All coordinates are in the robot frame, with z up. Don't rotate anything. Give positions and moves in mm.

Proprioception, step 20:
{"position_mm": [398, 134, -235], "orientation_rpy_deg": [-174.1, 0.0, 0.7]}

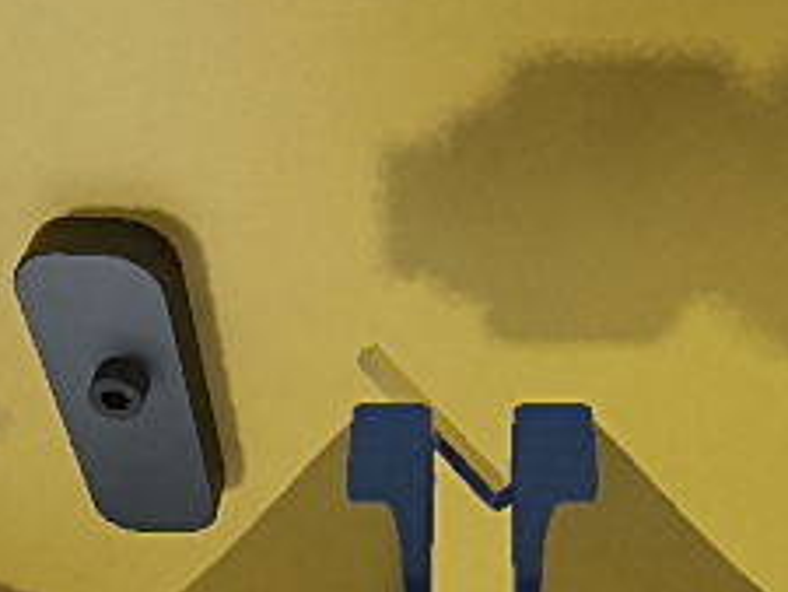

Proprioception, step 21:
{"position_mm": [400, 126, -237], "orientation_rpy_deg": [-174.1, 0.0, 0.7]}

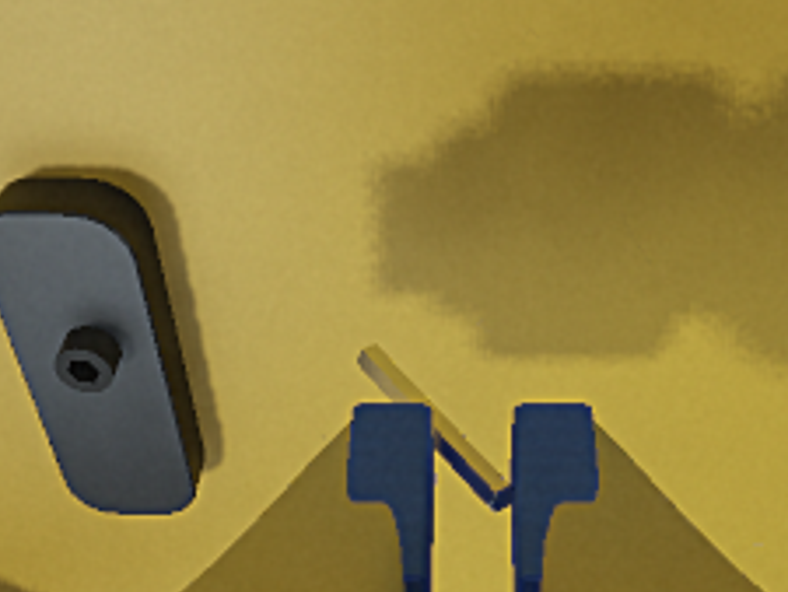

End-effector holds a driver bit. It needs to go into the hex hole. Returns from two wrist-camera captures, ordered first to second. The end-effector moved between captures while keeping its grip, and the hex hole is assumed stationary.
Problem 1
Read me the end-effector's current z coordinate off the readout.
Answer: -237

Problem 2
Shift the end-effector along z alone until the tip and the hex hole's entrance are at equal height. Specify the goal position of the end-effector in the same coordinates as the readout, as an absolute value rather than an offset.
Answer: [400, 126, -240]

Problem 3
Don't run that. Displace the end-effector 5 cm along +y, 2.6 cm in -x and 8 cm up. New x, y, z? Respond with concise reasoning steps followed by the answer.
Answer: Now at [400, 126, -237]
Move by [-26, 50, 80]
x: 400 - 26 = 374
y: 126 + 50 = 176
z: -237 + 80 = -157
Final answer: [374, 176, -157]

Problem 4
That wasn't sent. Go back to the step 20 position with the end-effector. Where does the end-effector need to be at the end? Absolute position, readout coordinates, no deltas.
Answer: [398, 134, -235]
